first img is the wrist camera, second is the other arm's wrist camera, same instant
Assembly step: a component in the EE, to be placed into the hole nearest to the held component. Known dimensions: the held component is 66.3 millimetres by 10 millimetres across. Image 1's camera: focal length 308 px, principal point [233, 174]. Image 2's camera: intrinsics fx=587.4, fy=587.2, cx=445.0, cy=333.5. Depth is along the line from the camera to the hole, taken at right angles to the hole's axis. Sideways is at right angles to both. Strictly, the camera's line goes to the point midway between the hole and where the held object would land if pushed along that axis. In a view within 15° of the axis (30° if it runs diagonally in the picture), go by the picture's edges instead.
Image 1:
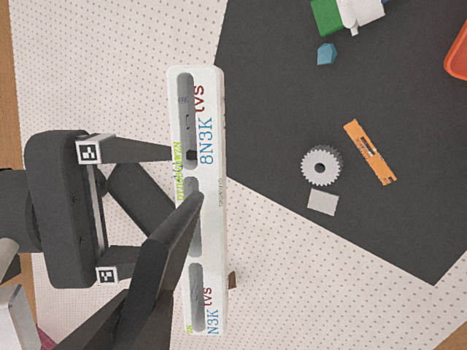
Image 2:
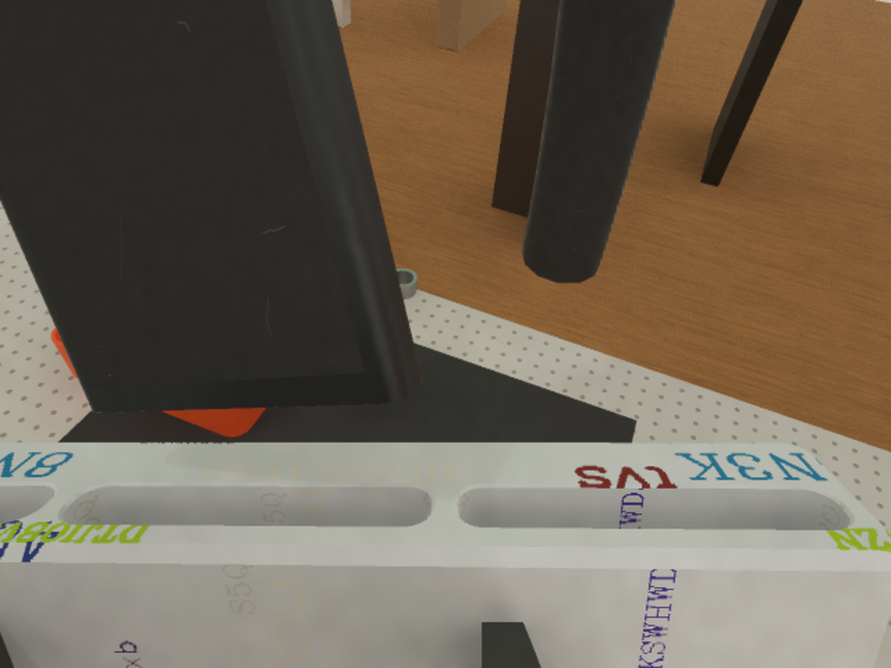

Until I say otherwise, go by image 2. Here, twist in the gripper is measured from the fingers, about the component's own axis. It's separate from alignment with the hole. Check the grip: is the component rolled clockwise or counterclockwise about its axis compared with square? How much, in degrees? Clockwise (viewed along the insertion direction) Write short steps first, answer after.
Across its tip, its midline runs from [106, 401] to [417, 388]
Square in the fingers, that would run from [65, 426] to [432, 361]
So it's rolled about 17° clockwise
Answer: Clockwise, 17°
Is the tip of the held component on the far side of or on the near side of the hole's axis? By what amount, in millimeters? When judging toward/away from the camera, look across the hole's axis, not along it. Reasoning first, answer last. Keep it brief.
Image 2: tip at [241, 395], hole at [248, 502]
Image 1: tip at [185, 235], hole at [192, 218]
Let g be the gap along the axis, d the offset away from image 2's camera, and s the offset to the right in image 2
s ≈ 2.0 mm
In image 2 it looks 17.6 mm out along the axis: 0.83 g + 0.57 d - 0.01 s = 17.6
In image 1 it looks 12.7 mm out along the axis: 0.45 g - 0.67 d + 0.59 s = 12.7
Solving: g = 22.6 mm, d = -2.0 mm
Answer: Near side, 2.0 mm
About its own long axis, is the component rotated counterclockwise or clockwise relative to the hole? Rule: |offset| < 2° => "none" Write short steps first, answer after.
Across its tip, its midline runs from [106, 401] to [417, 388]
Matched to the hole, that would run from [64, 426] to [432, 361]
So it's rolled about 17° clockwise
Answer: Clockwise
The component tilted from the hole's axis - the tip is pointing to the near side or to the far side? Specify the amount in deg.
Near side, 6°
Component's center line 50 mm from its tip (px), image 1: [169, 263]
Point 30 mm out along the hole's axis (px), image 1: [184, 237]
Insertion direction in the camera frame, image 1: [0.06, -0.28, 0.96]
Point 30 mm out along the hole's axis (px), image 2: [222, 353]
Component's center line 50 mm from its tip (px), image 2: [133, 82]
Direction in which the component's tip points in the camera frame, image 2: [0.20, 0.93, 0.31]
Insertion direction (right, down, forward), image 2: [0.02, 0.93, 0.36]
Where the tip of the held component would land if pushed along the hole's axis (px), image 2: [260, 506]
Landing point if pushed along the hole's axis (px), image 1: [191, 221]
